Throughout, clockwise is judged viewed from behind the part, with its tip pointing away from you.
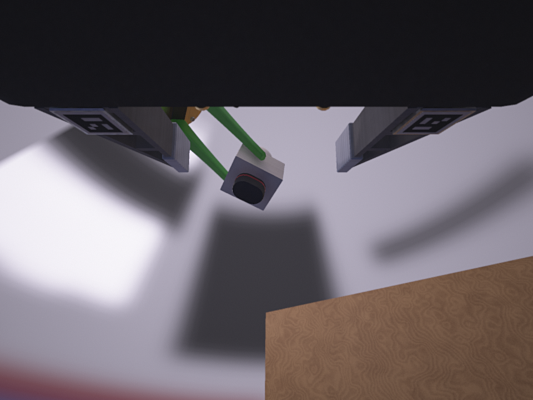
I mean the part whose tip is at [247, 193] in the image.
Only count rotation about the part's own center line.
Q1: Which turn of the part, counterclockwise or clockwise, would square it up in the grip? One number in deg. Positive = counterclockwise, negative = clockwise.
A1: -3
